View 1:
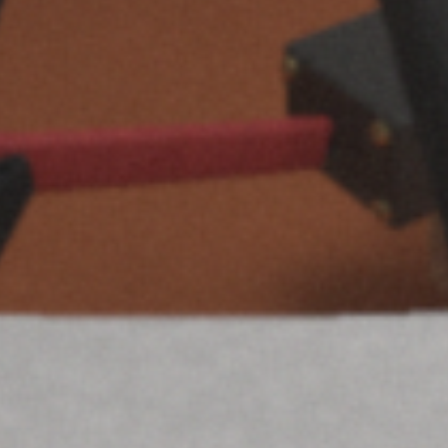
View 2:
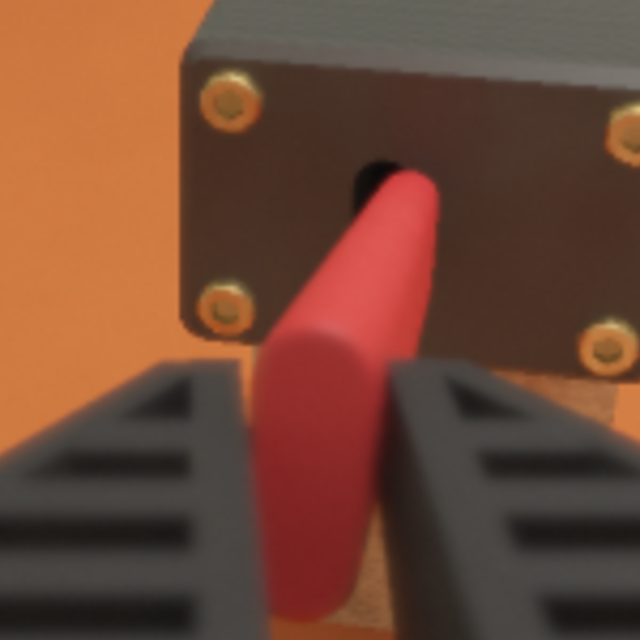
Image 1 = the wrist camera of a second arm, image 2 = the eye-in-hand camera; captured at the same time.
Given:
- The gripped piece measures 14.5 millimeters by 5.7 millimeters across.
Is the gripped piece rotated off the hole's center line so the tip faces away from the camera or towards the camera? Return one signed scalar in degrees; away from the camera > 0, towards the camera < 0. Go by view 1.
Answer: +14
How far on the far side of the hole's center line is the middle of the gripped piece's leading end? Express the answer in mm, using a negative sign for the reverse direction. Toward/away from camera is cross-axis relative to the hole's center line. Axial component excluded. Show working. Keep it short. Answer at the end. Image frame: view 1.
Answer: View 1: tip at (321, 143), hole at (327, 133)
View 2: tip at (404, 246), hole at (380, 228)
Let g be the gap along the axis, d the offset away from view 1's camera, and s the offset downward in view 1
s ≈ 1.6 mm
In view 1 it looks 2.3 mm out along the axis: 0.89 g + 0.46 d = 2.3
In view 2 it looks 2.6 mm across the axis (right is positive): -0.66 d + 0.75 s = 2.6
Solving: g = 3.7 mm, d = -2.1 mm
So: -2.1
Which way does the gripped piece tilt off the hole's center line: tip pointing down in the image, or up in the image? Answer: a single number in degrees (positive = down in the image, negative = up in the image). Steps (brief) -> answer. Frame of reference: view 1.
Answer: Tip at (321, 143)
50 mm back along its center line: (150, 155)
If it were straight, that would be at (145, 216)
The difference has a component of 53.9 px up in the image
At about 4.34 px/mm, that's 53.9 / 4.34 = 12.4 mm
Its rear end leans asin(12.4 / 50) = 14° that way, so its tip points down in the image
So: +14
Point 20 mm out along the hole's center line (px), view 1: (260, 161)
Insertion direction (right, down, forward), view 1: [0.87, -0.28, 0.41]
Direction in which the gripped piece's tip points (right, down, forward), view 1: [0.84, 0.03, 0.55]
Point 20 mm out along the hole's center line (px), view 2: (356, 325)
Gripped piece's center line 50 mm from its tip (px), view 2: (368, 328)
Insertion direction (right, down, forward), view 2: [0.21, -0.49, 0.85]
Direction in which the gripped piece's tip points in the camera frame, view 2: [0.18, -0.17, 0.97]
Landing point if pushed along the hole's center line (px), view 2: (407, 229)
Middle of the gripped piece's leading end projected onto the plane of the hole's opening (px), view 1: (333, 137)
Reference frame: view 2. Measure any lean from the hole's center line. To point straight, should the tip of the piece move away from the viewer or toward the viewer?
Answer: toward
